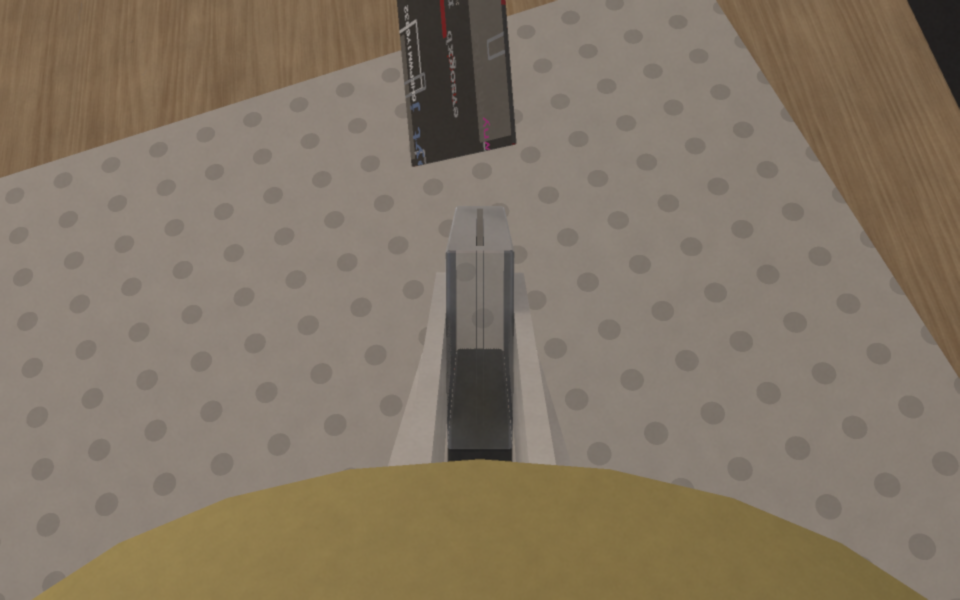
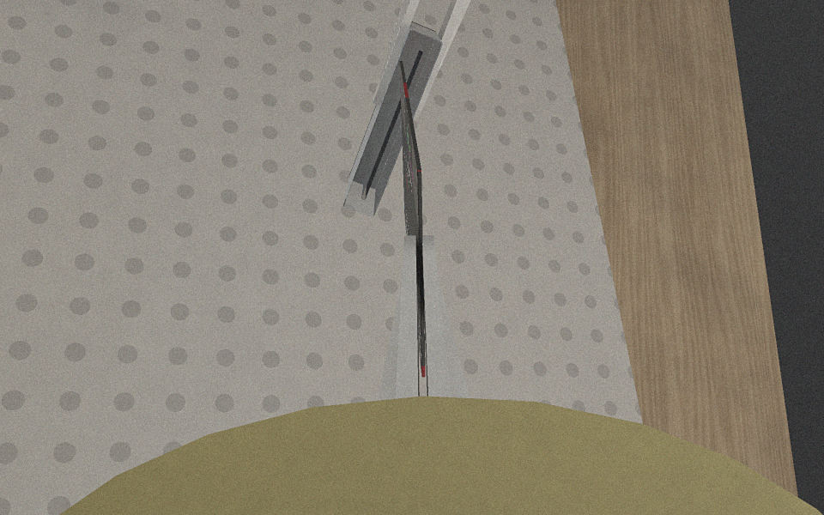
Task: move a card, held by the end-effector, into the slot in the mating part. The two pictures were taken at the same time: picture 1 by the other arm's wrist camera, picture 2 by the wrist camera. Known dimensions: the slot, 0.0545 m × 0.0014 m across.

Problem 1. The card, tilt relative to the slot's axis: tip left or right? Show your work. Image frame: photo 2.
Tip at [403, 144]
50 mm back along its center line: [412, 211]
If it were straight, that would be at [406, 188]
The difference has a component of 6.5 px right
At about 3.8 px/mm, that's 6.5 / 3.8 = 1.7 mm
Its back end leans asin(1.7 / 50) = 2° that way, so its tip points left
So: Left

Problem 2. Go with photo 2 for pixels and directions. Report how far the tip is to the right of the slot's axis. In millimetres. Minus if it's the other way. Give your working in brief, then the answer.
Tip at [403, 144], slot at [391, 128]
Gap along the axis ≈ 13.4 mm
Pushed straight in, it lands at [403, 135]
Its miss has a component of 12.0 px right
Scale that way ≈ 2.95 px/mm
Offset = 12.0 / 2.95 = 4.1 mm
So: 4.1

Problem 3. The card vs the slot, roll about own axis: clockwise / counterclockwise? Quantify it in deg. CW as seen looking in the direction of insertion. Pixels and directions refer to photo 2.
23° counterclockwise

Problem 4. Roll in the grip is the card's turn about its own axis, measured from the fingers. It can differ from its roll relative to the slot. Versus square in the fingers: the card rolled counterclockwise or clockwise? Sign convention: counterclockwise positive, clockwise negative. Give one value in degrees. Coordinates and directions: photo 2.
0

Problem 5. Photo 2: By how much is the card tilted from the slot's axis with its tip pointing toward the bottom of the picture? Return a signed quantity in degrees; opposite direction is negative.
-8

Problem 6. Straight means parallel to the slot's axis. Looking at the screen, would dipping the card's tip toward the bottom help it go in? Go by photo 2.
Yes

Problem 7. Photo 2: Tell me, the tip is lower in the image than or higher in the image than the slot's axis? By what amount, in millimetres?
2.4 mm lower

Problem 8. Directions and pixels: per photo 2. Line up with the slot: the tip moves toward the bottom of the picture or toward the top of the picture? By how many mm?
2.4 mm up
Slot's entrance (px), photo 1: [479, 224]
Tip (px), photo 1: [456, 157]
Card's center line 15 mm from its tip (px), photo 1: [450, 81]
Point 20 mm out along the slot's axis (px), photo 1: [479, 123]
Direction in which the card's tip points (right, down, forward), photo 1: [0.08, 0.99, 0.11]
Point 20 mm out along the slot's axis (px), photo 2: [390, 141]
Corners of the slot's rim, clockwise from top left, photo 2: [418, 52], [422, 54], [365, 198], [362, 196]
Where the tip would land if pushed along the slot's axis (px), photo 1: [457, 223]

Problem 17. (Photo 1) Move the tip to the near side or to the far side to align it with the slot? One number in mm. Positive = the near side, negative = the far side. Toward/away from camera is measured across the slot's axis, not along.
0.8

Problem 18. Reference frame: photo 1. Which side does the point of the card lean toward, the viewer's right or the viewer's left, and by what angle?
The viewer's right, 5°
